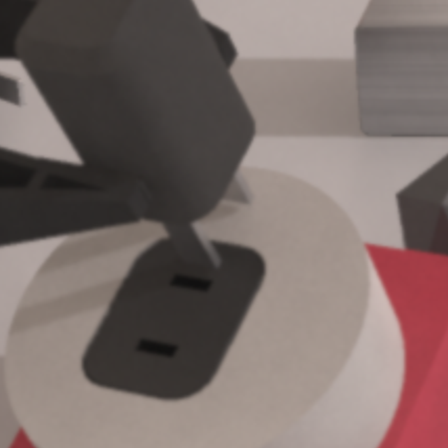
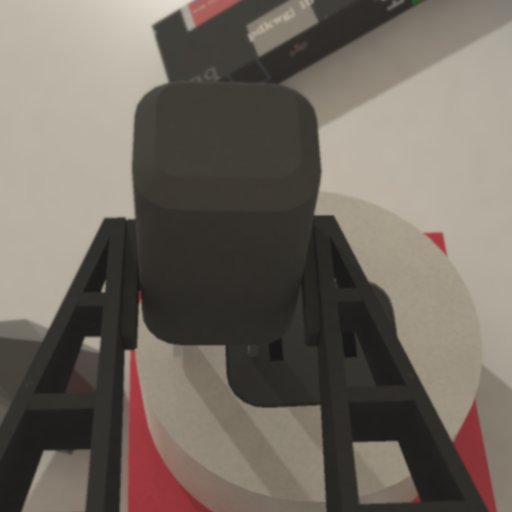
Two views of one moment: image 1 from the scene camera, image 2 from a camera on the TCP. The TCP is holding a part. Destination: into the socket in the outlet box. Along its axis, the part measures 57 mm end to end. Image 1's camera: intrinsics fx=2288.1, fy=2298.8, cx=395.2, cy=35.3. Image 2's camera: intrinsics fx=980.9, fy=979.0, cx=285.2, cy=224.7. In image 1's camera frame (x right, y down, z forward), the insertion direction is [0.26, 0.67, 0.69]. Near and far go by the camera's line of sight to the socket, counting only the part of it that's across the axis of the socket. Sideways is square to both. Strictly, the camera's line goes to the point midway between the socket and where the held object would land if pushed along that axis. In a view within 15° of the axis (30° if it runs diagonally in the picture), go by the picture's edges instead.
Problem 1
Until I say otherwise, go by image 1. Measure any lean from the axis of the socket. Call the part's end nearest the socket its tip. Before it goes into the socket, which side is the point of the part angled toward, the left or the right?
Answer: It's angled toward the right.
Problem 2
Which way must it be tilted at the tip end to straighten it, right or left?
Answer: left
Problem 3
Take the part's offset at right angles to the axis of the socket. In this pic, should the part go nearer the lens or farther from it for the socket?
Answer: Nearer
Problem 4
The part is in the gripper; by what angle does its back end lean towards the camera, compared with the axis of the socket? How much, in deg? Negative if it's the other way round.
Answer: 1.5
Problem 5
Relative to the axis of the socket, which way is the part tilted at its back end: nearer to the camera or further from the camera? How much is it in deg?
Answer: 1.5° nearer
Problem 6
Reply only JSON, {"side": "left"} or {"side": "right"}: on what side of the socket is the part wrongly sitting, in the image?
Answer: {"side": "right"}
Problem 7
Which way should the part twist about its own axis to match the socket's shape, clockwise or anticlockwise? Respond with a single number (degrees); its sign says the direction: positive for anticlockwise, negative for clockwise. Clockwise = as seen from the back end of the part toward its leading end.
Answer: 1.5
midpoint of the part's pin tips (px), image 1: [220, 230]
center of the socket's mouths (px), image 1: [174, 315]
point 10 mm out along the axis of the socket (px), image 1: [152, 276]
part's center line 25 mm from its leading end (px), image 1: [166, 134]
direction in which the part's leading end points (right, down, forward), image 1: [0.28, 0.65, 0.71]
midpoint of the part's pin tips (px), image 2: [215, 340]
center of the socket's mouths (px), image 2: [312, 340]
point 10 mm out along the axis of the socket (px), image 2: [316, 312]
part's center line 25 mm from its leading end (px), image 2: [219, 264]
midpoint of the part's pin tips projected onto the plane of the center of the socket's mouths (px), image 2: [215, 341]
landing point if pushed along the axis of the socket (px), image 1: [221, 232]
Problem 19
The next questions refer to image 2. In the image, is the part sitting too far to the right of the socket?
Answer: No
